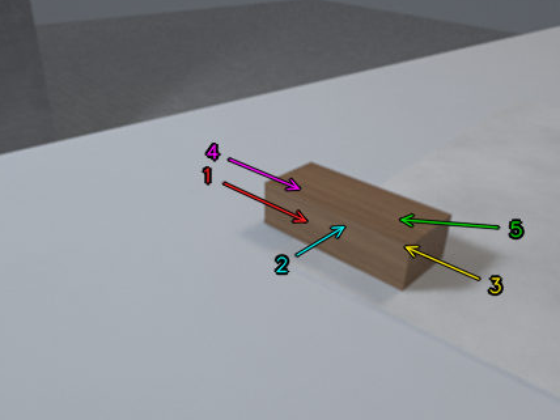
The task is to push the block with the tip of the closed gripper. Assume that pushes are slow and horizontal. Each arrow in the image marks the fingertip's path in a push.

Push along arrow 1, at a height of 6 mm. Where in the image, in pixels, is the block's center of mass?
(351, 219)

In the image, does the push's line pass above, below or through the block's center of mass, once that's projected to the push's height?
Below it

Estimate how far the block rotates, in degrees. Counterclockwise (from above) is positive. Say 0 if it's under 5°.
11
